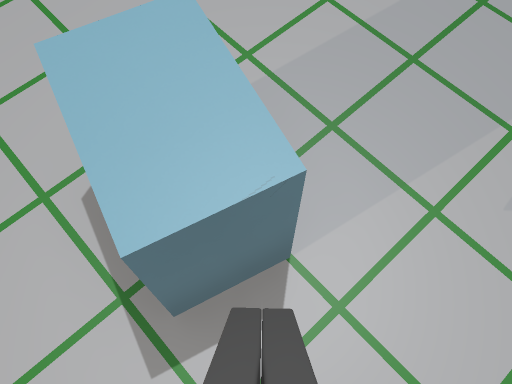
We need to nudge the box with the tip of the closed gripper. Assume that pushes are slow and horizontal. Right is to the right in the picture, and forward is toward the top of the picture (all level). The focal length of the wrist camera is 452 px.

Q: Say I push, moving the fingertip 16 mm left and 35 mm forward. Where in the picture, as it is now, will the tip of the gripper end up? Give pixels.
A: [203, 208]

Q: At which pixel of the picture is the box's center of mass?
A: [180, 166]

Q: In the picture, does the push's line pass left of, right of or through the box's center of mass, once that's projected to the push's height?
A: Through it

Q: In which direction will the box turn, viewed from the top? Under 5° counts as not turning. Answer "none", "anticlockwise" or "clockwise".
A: none

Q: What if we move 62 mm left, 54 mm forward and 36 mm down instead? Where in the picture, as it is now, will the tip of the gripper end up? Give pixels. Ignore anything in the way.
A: [92, 201]

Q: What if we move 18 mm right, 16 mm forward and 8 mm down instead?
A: [326, 284]
